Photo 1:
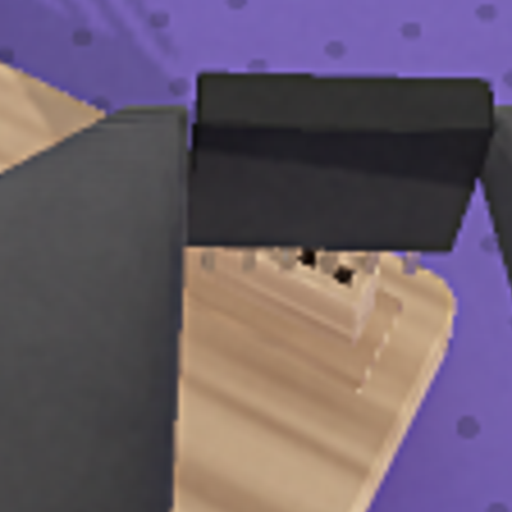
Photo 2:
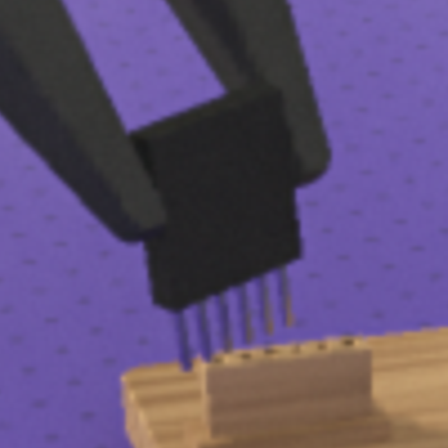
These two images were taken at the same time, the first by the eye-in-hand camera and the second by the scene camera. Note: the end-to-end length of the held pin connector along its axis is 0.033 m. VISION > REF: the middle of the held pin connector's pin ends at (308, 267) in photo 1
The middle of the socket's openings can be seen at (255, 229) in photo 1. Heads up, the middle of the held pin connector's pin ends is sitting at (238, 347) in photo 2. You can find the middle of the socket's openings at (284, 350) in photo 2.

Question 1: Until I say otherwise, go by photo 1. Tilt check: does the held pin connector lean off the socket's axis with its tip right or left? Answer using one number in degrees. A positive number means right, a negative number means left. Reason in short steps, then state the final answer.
Tip at (308, 267)
30 mm back along its center line: (342, 117)
If it were straight, that would be at (320, 101)
The difference has a component of 22.9 px right
At about 13.31 px/mm, that's 22.9 / 13.31 = 1.7 mm
Its top leans asin(1.7 / 30) = 3° that way, so its tip points left
=> -3
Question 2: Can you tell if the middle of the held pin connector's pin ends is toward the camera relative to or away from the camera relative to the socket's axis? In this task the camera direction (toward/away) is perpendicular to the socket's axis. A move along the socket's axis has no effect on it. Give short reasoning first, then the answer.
Photo 1: tip at (308, 267), socket at (255, 229)
Photo 2: tip at (238, 347), socket at (284, 350)
Let g be the gap along the axis, d the offset away from photo 1's camera, and s the offset to the right in photo 1
s ≈ 4.8 mm
In photo 1 it looks -3.1 mm out along the axis: 0.42 g + 0.91 d - 0.03 s = -3.1
In photo 2 it looks 0.6 mm out along the axis: 0.92 g - 0.32 d - 0.24 s = 0.6
Solving: g = 0.7 mm, d = -3.6 mm
=> toward
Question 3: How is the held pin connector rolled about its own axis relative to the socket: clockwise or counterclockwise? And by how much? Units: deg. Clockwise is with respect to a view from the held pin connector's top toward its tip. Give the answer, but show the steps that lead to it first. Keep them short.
Across its tip, its midline runs from (201, 264) to (414, 269)
Matched to the socket, that would run from (214, 217) to (404, 318)
So it's rolled about 28° counterclockwise
=> counterclockwise, 28°
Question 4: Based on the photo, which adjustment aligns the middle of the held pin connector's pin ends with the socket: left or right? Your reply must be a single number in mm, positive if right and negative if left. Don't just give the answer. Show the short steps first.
Tip at (308, 267), socket at (255, 229)
Gap along the axis ≈ 0.7 mm
Pushed straight in, it lands at (308, 270)
Its miss has a component of 54.9 px right
Scale that way ≈ 11.41 px/mm
Offset = 54.9 / 11.41 = 4.8 mm
=> -4.8
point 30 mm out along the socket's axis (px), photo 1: (259, 60)
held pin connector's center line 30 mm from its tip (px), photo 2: (207, 129)
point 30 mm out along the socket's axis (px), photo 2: (272, 132)
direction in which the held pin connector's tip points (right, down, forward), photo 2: [0.07, 0.85, 0.52]
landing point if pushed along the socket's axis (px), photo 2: (238, 352)
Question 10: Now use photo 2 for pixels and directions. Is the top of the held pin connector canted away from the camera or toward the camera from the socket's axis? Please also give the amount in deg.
0°
